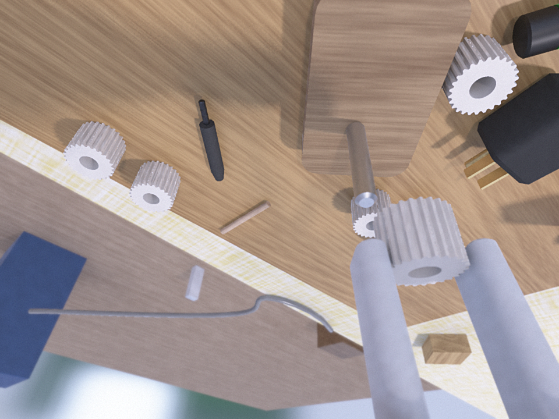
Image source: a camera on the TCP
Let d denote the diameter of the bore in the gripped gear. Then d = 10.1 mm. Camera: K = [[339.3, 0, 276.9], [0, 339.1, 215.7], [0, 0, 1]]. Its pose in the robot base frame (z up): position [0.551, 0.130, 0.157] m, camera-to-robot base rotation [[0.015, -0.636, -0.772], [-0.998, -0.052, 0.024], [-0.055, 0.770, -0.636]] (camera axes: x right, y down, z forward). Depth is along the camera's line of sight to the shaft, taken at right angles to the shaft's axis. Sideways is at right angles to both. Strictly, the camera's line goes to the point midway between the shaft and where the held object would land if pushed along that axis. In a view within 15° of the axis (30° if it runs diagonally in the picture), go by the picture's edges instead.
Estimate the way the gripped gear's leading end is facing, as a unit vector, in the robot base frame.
[0.15, 0.06, -0.99]
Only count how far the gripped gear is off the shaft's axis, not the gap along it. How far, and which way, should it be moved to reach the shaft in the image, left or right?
14.4 mm left
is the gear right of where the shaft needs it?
yes
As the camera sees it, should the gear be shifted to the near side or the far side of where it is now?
the far side
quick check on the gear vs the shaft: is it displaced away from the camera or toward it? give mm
toward the camera, 1.3 mm
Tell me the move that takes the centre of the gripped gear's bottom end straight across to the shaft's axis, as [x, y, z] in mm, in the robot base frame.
[-6.5, 12.9, 0.0]
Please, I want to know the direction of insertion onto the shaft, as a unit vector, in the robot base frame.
[0.00, 0.00, -1.00]
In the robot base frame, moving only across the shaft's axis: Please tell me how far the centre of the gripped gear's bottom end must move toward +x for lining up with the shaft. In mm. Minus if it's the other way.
-6.5
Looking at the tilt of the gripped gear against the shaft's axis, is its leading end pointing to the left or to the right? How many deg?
0°
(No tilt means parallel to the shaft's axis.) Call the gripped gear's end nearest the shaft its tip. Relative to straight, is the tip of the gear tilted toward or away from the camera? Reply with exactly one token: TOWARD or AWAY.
TOWARD
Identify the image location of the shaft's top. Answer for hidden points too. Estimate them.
(366,202)
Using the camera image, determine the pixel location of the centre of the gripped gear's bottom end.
(411,217)
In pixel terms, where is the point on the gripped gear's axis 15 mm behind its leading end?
(420,256)
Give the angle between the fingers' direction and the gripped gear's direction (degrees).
9
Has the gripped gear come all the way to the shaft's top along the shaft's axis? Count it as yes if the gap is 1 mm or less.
No
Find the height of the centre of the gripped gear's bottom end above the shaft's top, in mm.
11.9
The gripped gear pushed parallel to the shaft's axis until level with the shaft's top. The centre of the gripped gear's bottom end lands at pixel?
(404,192)
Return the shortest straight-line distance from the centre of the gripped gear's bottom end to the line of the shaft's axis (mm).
14.4
